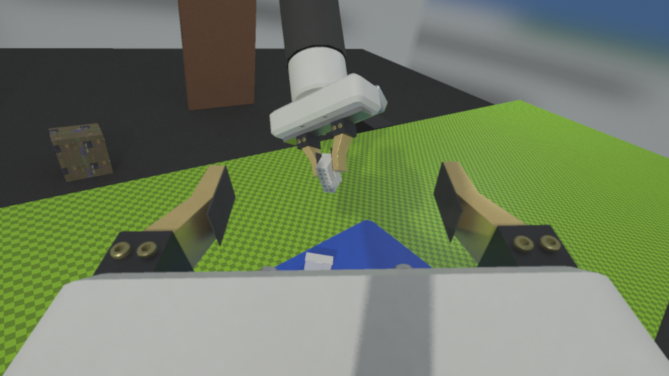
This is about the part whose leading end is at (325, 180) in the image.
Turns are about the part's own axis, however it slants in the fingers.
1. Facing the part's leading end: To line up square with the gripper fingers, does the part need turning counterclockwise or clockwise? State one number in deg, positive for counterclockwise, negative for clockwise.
18

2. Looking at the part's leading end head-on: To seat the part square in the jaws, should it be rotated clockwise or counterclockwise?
counterclockwise

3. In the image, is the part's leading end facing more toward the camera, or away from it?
toward
